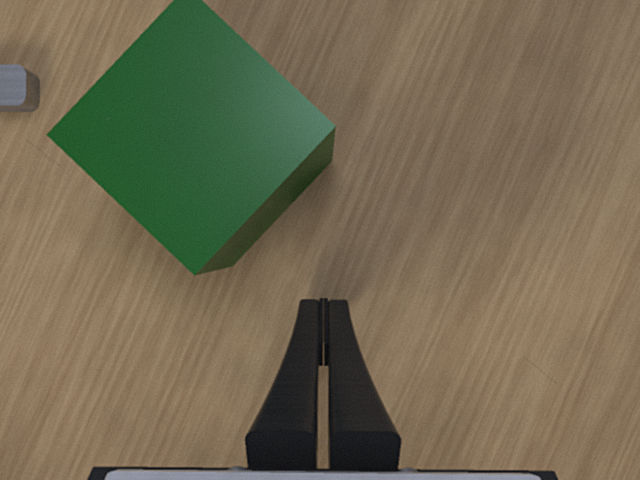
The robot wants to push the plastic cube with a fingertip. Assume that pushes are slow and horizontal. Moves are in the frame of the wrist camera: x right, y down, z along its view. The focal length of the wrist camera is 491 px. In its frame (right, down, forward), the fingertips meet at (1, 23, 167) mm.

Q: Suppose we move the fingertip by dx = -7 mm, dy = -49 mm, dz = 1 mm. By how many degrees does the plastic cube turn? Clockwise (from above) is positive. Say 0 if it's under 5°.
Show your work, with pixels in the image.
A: The push goes from (323, 308) to (304, 163).
In the image, it goes mostly up.
The center of mass is at (213, 150). Projected to the push's height, it's at (226, 161).
The push's line passes right of the center of mass.
Pushing up, right of the center of mass, turns it counterclockwise.
Answer: -22

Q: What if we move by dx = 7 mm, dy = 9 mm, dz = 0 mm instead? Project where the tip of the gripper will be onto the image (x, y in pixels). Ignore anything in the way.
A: (343, 335)
